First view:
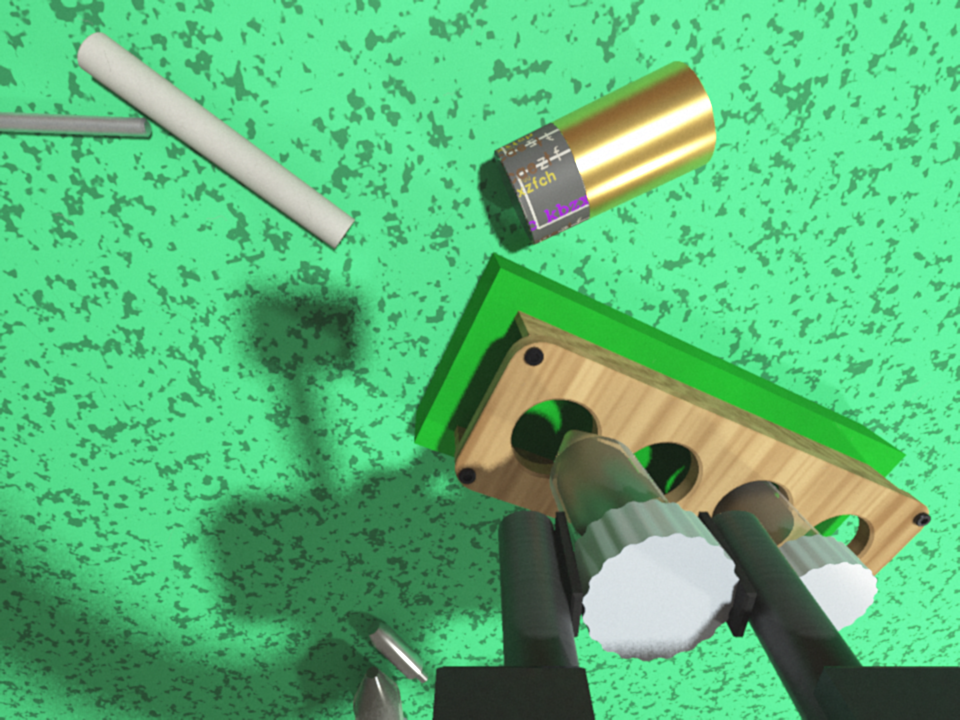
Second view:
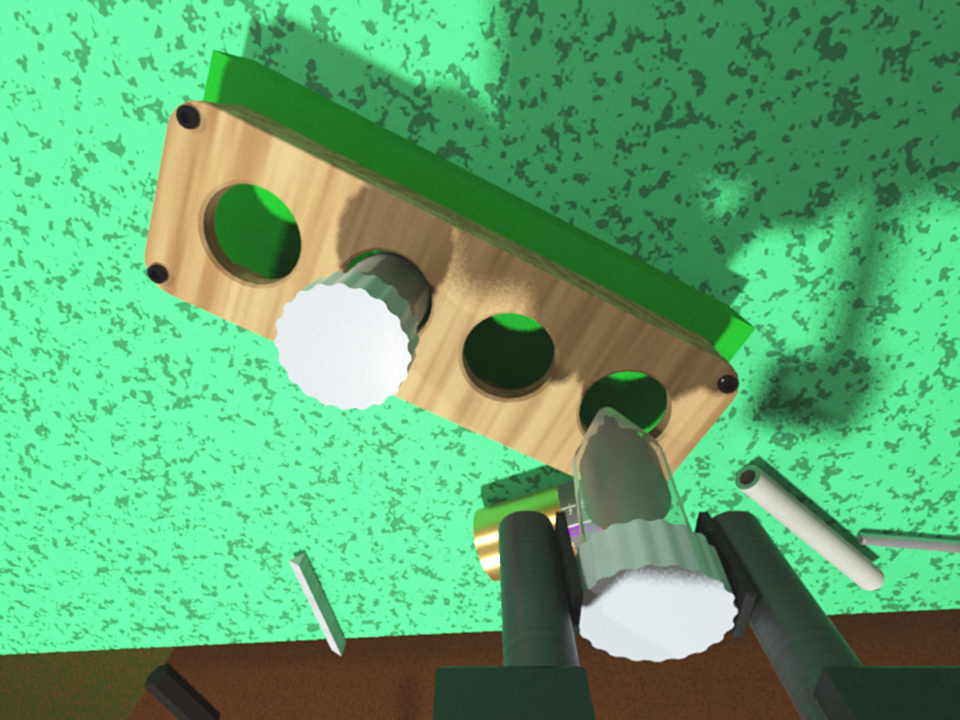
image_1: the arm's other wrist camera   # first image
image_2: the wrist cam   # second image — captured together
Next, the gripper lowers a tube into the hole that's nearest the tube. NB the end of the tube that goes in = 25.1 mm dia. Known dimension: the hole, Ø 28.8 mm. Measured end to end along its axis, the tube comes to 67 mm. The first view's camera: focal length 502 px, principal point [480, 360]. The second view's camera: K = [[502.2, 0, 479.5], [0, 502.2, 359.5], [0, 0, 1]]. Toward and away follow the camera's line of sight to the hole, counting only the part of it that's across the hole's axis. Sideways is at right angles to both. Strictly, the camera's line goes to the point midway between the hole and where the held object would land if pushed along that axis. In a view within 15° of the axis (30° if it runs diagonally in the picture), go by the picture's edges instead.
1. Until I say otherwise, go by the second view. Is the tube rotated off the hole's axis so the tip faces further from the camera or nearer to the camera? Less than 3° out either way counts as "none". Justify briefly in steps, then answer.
If it were straight, the tube would be seen about 32° from end-on
It's seen about 37° from end-on
Its tail end leans 37 - 32 = 5° further from the camera, so its tip points nearer to the camera
So: nearer
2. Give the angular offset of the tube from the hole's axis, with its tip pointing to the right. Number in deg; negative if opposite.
2
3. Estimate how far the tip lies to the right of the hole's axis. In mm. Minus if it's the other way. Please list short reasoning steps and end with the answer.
Tip at [606, 415], hole at [625, 414]
Gap along the axis ≈ 0.4 mm
Pushed straight in, it lands at [606, 414]
Its miss has a component of 18.1 px to the left
Scale that way ≈ 3.26 px/mm
Offset = 18.1 / 3.26 = 5.6 mm
So: -5.6
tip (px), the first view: [573, 438]
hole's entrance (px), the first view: [555, 439]
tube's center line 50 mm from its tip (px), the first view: [629, 541]
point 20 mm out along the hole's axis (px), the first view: [570, 478]
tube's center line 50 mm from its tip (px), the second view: [637, 545]
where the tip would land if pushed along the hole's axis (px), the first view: [572, 437]
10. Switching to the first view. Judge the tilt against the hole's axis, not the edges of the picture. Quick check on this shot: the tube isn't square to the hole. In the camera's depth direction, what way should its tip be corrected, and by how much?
Toward the camera, 5°
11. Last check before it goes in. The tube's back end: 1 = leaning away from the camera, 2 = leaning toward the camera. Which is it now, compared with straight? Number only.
2
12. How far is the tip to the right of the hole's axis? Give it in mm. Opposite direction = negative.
5.5
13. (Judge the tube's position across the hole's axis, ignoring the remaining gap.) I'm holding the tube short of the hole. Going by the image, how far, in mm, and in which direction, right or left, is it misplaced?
5.5 mm, right
